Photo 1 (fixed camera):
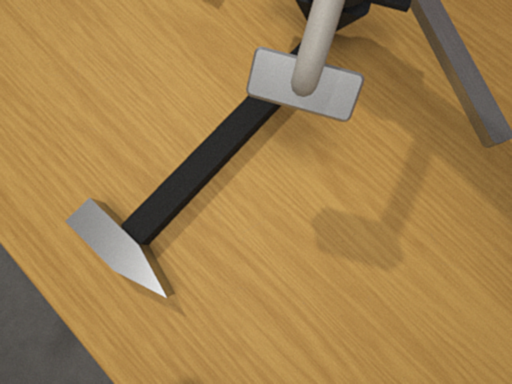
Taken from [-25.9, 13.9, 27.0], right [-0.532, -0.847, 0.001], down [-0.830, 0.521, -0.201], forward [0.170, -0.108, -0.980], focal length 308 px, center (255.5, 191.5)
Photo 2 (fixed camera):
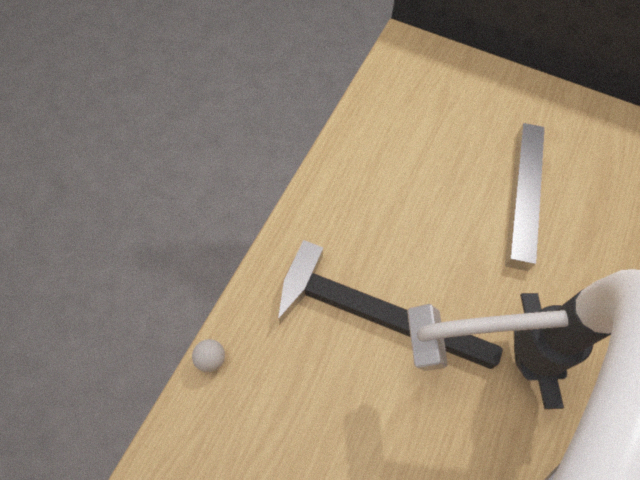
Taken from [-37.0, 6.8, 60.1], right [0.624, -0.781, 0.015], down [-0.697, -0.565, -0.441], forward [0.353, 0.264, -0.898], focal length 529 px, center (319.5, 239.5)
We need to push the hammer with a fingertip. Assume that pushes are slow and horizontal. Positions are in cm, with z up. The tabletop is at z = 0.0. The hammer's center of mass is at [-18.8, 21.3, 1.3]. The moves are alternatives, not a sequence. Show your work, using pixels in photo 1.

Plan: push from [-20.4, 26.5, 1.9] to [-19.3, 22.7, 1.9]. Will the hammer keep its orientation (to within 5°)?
Center of mass: [134, 229]
Path: [81, 281] to [118, 243]
Looking along the push, its line passes 0.1 cm right of the center of mass.
That leaves almost no lever to turn it.
Answer: Yes

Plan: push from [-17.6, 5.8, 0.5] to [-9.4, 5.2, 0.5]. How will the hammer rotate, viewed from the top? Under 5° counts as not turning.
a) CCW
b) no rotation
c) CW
Center of mass: [134, 229]
Path: [282, 128] to [240, 57]
Looking along the push, its line passes 15.4 cm right of the center of mass.
Pushing on the right turns it counterclockwise.
Answer: a
